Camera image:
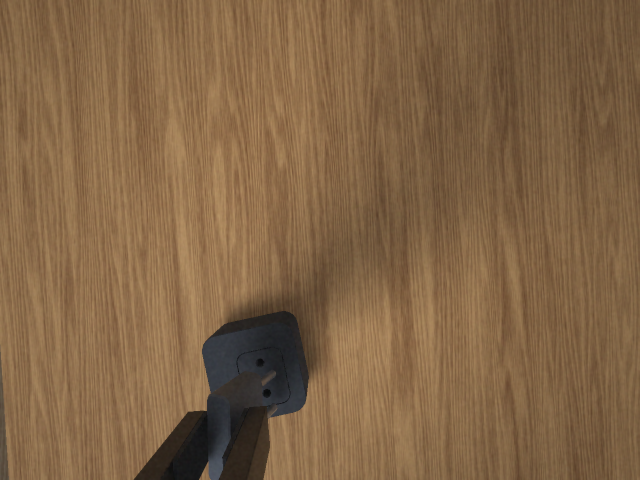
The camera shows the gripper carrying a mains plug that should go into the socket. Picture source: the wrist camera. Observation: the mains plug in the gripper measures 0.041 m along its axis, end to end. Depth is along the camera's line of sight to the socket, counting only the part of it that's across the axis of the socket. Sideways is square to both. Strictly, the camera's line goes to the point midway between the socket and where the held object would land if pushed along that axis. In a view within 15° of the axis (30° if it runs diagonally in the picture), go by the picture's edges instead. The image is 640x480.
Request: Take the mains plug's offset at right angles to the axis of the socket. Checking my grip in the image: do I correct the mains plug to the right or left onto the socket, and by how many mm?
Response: Left, 8 mm

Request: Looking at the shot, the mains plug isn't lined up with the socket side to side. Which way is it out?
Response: Right

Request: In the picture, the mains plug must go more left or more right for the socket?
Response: More left

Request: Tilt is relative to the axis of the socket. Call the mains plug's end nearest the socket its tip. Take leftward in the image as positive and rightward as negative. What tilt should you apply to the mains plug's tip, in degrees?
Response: 24°

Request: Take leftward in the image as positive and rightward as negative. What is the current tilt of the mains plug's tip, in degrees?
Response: -24°

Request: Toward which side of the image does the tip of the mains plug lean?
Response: Right

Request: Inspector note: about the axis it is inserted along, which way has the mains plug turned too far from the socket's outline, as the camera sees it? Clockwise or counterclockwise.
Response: clockwise

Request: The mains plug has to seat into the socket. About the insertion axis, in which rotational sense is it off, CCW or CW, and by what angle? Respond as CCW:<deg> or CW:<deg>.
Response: CW:8

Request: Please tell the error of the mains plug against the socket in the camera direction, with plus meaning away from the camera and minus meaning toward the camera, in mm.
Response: +2 mm

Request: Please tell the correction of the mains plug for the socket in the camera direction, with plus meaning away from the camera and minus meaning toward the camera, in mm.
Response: -2 mm
